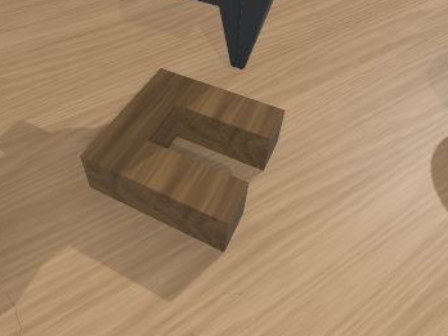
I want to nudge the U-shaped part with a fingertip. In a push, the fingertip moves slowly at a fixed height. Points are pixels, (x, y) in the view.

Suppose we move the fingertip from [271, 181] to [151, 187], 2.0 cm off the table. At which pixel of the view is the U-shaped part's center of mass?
[181, 145]

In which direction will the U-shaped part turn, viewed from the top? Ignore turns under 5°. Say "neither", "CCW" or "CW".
CW
